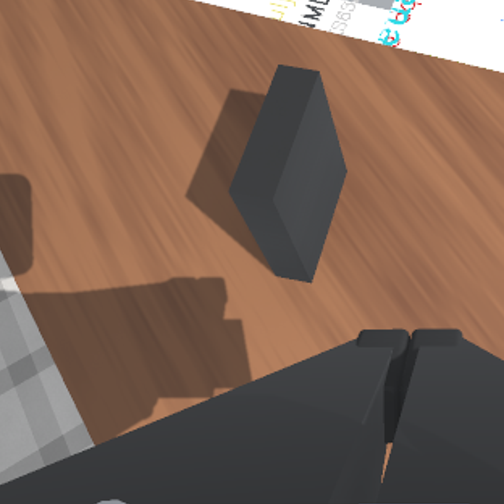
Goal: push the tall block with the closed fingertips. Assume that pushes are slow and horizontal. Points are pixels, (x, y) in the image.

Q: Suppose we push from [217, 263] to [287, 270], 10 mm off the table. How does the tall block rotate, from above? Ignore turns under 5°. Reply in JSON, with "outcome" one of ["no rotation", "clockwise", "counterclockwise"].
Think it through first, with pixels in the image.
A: In the image, it goes mostly right.
The center of mass is at [296, 180]. Projected to the push's height, it's at [308, 210].
The push's line passes below the center of mass.
Pushing right, below the center of mass, turns it counterclockwise.
Answer: {"outcome": "counterclockwise"}
